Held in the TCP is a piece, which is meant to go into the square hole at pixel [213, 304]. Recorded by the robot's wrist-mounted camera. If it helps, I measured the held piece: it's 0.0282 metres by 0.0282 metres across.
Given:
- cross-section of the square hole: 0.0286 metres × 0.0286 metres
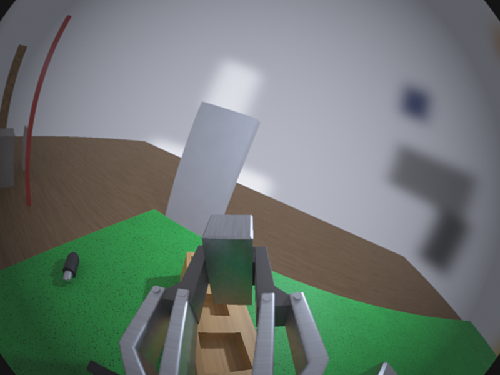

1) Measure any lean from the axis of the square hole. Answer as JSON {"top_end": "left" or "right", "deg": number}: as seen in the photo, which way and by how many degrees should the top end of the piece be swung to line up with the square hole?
{"top_end": "right", "deg": 20}
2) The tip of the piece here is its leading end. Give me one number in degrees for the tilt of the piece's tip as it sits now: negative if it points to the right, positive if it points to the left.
-20°
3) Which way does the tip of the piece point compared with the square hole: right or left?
Right
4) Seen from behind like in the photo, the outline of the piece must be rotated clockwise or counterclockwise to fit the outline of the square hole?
counterclockwise
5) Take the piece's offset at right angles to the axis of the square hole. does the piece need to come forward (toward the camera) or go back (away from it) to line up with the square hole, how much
back, 18.3 mm
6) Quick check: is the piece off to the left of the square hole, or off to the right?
It's off to the right.
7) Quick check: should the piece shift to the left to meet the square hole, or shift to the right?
It should shift to the left.
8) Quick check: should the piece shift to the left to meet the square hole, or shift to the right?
It should shift to the left.
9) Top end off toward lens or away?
toward
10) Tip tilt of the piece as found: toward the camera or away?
As found, the tip is tilted 10° away from the camera.
